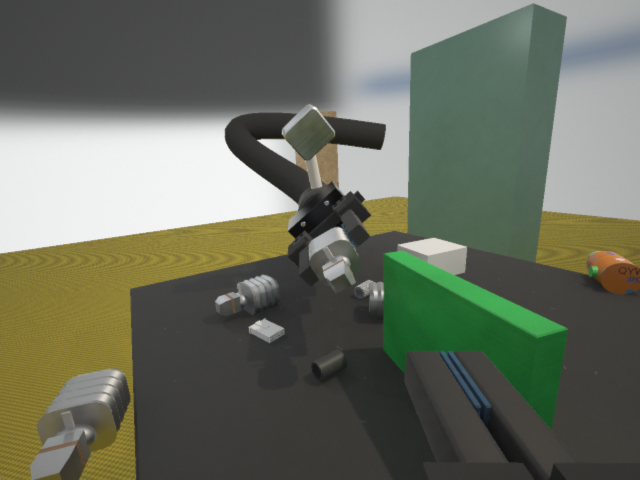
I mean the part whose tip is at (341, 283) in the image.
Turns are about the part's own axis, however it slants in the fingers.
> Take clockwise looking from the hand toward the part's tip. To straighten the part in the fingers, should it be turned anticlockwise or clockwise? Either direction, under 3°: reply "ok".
clockwise

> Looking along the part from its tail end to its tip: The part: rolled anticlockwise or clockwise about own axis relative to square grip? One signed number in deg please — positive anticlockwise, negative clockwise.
11

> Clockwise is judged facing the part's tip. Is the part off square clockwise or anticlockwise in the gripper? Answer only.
clockwise

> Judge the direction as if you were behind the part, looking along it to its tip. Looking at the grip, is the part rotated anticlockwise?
yes
